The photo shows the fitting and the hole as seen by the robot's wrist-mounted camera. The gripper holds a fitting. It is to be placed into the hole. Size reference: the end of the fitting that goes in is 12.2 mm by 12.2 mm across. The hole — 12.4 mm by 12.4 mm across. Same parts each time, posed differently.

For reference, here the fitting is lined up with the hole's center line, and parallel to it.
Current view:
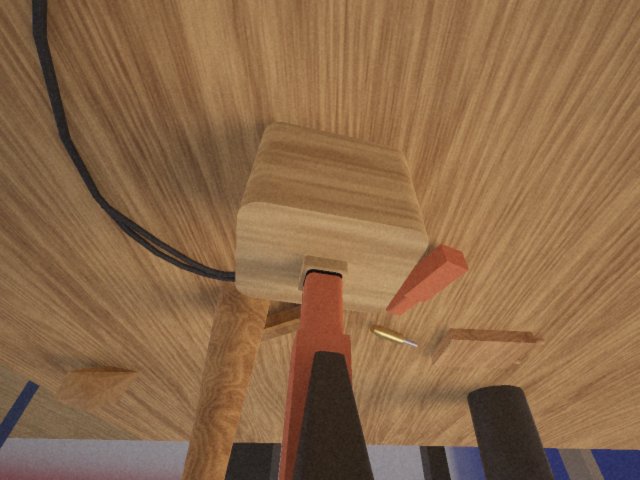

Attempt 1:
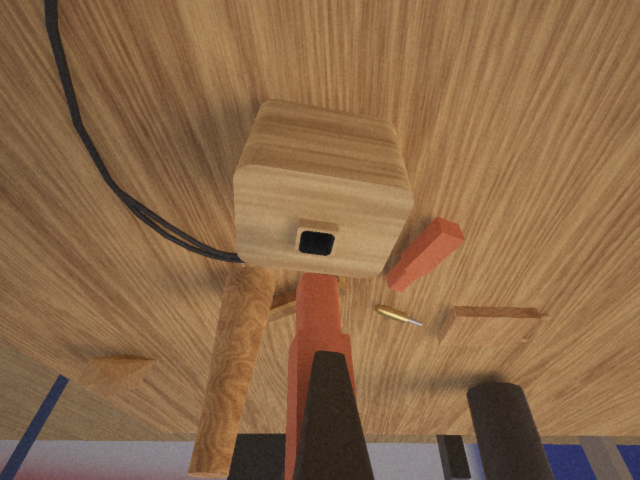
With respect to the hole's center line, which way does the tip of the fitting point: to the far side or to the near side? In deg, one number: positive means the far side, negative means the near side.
-1
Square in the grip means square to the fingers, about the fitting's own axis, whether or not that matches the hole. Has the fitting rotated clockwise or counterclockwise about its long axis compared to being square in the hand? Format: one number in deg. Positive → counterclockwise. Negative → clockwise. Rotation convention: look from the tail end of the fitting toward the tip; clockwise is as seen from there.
-4

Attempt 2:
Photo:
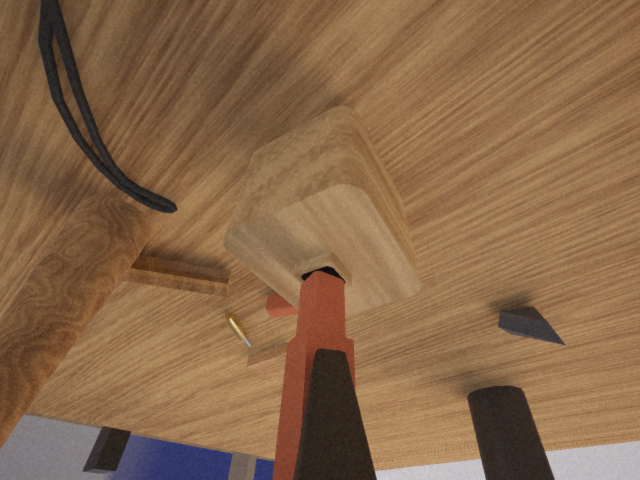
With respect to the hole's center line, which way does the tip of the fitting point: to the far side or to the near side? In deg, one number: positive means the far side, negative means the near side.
0
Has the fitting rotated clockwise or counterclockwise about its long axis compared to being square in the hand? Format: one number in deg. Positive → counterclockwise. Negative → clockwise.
-19

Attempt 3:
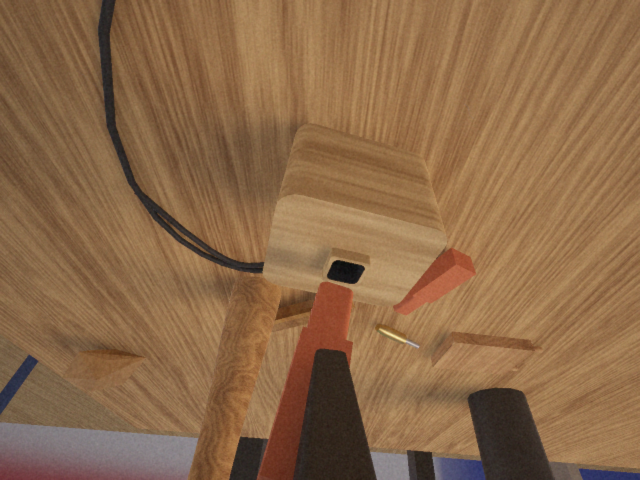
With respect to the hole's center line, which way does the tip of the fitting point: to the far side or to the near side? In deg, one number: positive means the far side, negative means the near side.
9
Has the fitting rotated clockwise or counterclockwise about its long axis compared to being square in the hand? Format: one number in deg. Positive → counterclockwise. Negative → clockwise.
0

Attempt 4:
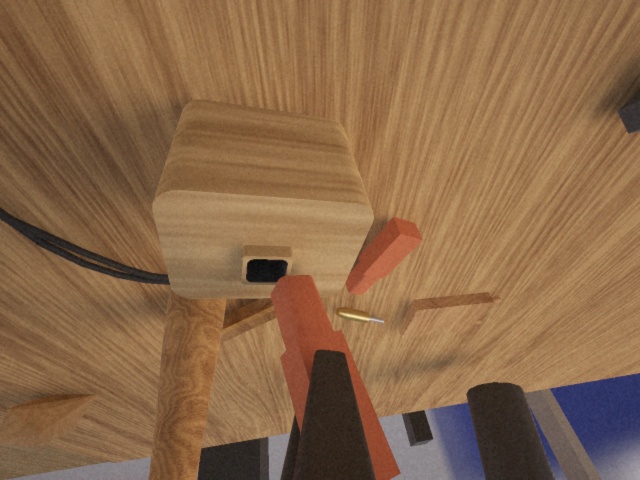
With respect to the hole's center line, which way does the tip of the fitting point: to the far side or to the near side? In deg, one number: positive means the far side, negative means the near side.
-2
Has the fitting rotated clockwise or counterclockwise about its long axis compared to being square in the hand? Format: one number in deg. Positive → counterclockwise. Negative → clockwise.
-13

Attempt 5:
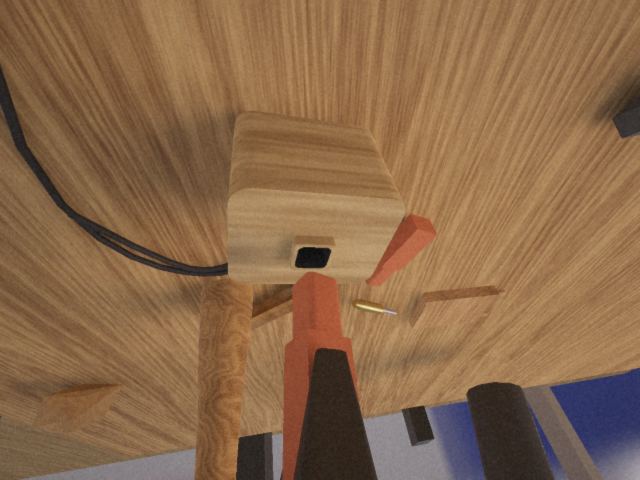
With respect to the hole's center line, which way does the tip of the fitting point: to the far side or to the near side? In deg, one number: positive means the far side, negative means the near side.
1
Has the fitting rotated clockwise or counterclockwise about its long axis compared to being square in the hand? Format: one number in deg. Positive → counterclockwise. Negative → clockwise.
-22

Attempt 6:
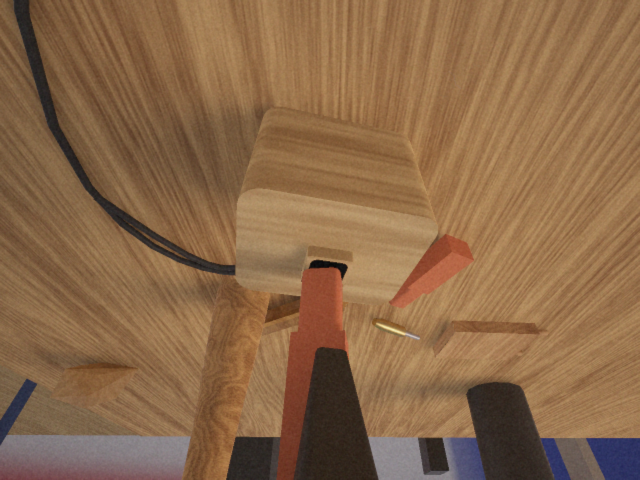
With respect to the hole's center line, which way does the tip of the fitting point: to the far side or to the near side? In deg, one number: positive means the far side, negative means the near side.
-5
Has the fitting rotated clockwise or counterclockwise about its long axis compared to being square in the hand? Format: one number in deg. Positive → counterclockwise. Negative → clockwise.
20

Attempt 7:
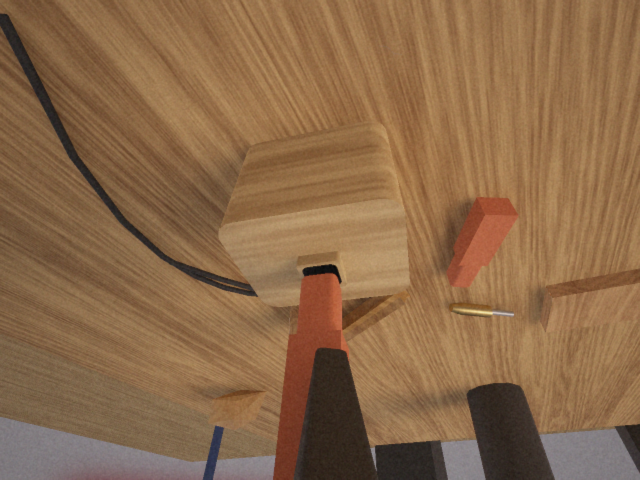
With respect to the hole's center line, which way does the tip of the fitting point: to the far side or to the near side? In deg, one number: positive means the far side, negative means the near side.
0
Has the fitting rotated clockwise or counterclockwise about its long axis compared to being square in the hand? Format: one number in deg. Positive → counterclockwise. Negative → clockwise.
26
